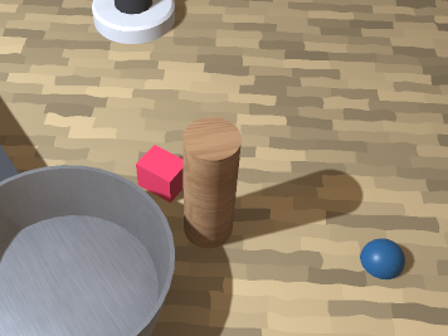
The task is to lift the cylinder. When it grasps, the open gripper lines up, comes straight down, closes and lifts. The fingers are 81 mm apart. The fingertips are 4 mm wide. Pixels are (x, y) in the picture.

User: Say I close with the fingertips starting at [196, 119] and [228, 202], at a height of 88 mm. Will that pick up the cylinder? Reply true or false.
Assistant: true
